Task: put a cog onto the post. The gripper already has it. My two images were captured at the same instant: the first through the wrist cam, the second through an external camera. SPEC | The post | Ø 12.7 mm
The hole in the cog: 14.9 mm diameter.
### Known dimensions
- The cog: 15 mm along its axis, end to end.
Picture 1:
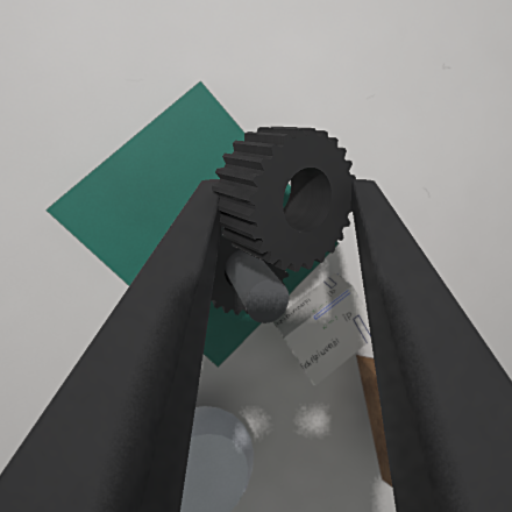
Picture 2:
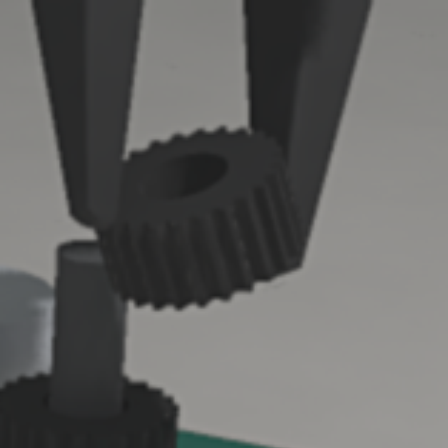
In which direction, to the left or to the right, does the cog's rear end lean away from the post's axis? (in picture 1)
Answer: right
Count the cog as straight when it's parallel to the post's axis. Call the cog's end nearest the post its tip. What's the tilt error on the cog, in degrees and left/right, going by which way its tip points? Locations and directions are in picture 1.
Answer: 21° left
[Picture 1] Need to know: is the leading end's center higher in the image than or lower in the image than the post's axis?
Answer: higher
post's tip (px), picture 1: (267, 301)
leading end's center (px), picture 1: (268, 190)
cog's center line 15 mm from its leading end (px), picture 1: (307, 199)
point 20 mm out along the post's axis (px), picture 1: (291, 335)
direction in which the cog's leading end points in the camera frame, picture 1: [-0.64, -0.08, 0.77]
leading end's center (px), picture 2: (207, 258)
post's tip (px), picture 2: (93, 251)
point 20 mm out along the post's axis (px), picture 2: (99, 137)
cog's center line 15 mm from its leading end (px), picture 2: (183, 177)
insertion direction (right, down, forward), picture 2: [-0.09, 0.90, 0.42]
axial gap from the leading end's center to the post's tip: 9 mm
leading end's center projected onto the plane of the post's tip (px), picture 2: (203, 313)
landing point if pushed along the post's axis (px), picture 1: (258, 184)
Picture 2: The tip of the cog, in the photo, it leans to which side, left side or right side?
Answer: right
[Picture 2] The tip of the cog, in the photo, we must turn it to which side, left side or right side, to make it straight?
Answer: left
